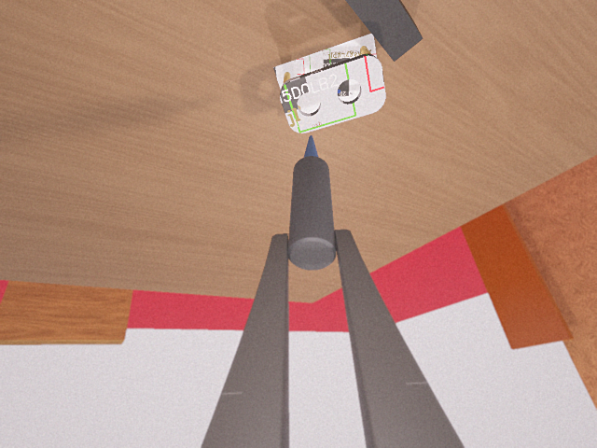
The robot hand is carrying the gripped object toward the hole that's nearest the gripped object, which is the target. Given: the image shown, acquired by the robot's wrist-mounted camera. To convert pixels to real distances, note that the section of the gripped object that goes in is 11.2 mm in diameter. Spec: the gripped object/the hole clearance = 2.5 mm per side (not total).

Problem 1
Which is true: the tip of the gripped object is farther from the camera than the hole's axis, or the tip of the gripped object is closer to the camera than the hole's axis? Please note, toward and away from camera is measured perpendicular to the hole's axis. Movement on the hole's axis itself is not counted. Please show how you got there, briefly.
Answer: Tip at (310, 137), hole at (308, 104)
Gap along the axis ≈ 39.6 mm
Pushed straight in, it lands at (309, 111)
Its miss has a component of 6.7 px farther from the camera
Scale that way ≈ 1.45 px/mm
Offset = 6.7 / 1.45 = 4.6 mm
So: farther
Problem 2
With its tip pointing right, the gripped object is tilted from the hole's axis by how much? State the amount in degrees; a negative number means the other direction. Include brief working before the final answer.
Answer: Tip at (310, 137)
50 mm back along its center line: (311, 186)
If it were straight, that would be at (314, 183)
The difference has a component of 3.0 px left
At about 2.09 px/mm, that's 3.0 / 2.09 = 1.4 mm
Its rear end leans asin(1.4 / 50) = 2° that way, so its tip points right
So: 2
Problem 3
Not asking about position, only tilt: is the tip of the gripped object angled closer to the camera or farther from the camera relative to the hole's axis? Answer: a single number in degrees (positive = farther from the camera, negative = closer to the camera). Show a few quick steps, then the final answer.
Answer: If it were straight, the gripped object would be seen about 26° from end-on
It's seen about 27° from end-on
Its rear end leans 27 - 26 = 1° farther from the camera, so its tip points closer to the camera
So: -1
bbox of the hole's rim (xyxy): [297, 92, 320, 116]
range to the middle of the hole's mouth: 22.9 cm
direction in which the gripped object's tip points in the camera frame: [0.03, -0.68, 0.74]
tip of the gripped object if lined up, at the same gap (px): (310, 129)
